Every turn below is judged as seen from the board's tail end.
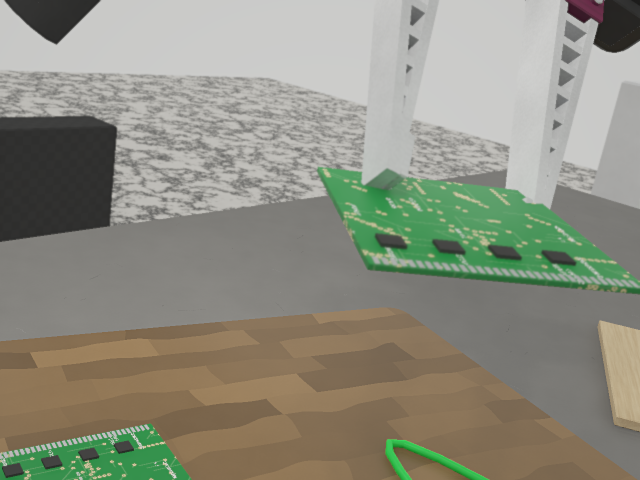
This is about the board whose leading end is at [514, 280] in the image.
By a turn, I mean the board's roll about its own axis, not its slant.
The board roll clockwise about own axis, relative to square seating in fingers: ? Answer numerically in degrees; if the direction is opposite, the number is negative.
20
